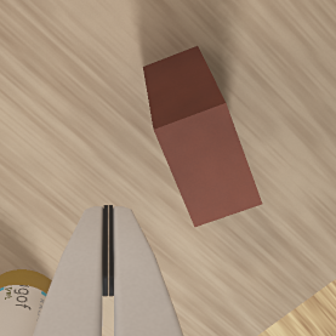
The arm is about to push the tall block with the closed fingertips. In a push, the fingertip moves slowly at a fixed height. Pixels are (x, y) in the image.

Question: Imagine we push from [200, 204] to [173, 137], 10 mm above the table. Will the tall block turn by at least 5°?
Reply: Yes.
